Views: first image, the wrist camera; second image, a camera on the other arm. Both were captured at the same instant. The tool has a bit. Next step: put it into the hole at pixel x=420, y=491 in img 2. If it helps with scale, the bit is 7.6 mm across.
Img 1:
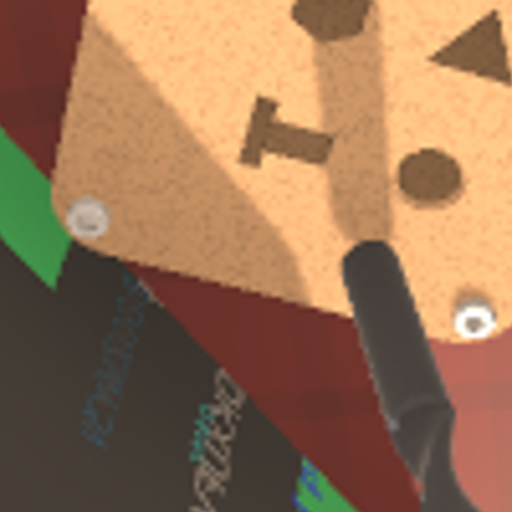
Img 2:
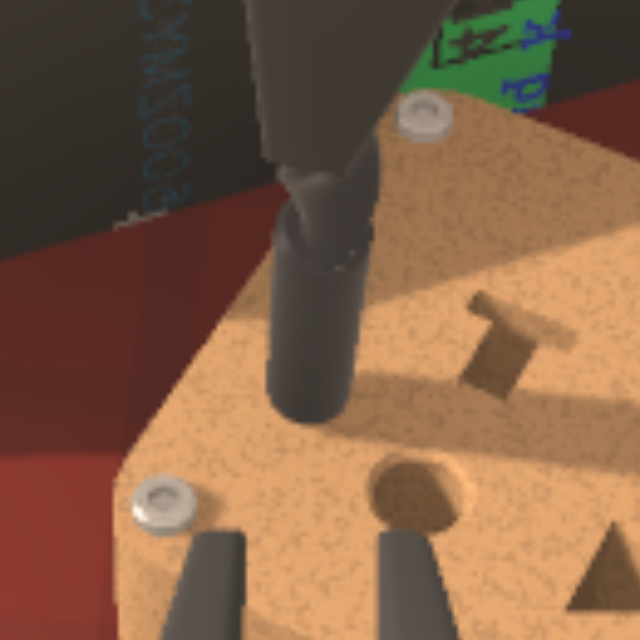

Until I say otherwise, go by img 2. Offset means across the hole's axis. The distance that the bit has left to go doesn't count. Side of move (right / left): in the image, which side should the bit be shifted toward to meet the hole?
Right
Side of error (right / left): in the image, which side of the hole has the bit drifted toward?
Left
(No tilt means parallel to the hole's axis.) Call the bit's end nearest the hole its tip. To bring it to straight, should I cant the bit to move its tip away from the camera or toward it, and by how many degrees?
Tip toward the camera, 15°
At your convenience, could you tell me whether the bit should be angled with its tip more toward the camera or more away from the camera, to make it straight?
Toward
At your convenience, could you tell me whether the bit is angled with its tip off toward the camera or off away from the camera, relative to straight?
Away
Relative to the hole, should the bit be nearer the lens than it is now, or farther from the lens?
Nearer
